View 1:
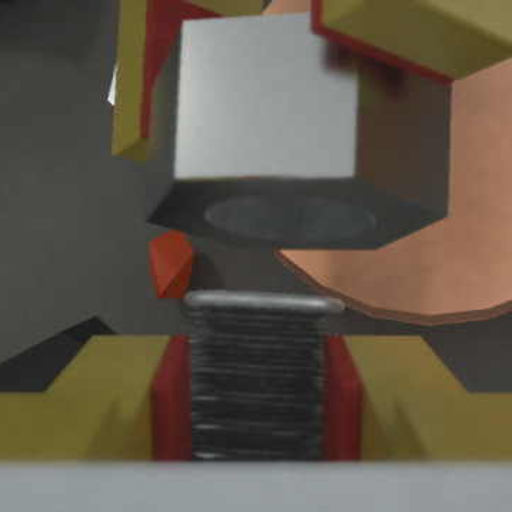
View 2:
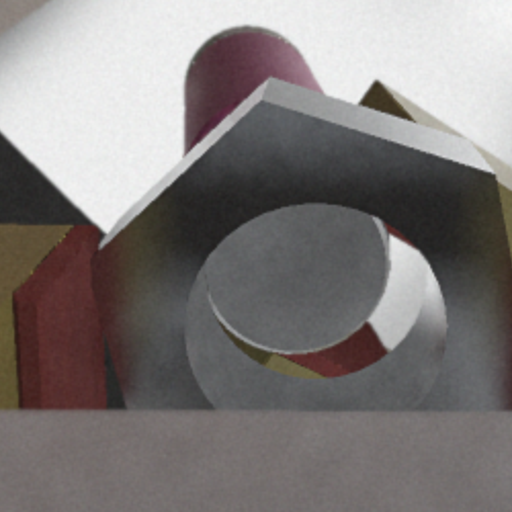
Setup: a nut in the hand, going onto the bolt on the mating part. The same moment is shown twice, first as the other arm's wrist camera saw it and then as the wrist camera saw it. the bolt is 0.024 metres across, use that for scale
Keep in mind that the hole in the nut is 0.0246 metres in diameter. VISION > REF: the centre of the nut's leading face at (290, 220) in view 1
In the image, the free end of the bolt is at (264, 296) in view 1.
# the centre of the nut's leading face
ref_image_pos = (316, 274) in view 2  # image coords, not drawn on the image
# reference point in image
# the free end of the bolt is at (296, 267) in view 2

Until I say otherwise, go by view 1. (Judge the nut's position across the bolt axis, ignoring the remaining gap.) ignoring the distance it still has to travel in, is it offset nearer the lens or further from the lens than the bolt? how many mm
further from the lens, 1 mm

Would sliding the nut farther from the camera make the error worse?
Yes

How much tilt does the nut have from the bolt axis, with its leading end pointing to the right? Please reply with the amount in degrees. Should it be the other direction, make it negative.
0.6

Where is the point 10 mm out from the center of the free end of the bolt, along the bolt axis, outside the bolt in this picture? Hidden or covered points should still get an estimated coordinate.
(268, 226)

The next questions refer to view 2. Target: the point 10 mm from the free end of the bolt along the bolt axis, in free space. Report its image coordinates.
(304, 295)

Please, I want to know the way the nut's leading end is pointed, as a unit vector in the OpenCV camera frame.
[-0.04, -0.27, 0.96]

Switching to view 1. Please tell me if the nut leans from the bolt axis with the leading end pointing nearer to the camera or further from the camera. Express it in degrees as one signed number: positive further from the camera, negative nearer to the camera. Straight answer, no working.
-6.9

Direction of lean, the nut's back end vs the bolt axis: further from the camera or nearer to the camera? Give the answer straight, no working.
Further

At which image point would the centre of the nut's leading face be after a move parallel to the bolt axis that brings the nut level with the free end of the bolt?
(285, 297)

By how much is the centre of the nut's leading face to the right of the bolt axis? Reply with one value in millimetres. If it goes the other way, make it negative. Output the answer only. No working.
3

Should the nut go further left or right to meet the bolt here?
left

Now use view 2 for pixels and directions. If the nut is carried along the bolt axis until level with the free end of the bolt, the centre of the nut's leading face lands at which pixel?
(307, 244)

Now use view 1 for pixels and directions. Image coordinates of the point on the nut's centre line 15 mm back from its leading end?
(294, 118)

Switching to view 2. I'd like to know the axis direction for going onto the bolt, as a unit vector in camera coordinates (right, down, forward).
[-0.14, -0.33, 0.94]

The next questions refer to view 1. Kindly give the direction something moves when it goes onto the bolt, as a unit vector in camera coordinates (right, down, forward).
[-0.05, 1.00, 0.05]

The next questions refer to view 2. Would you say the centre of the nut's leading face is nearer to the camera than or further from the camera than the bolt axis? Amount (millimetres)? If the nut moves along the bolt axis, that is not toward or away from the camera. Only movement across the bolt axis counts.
2 mm nearer

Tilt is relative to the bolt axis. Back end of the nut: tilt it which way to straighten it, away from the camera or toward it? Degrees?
Away from the camera, 5.0°

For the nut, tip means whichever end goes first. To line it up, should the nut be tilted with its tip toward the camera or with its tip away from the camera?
Tilt it 5.0° with its tip toward the camera.
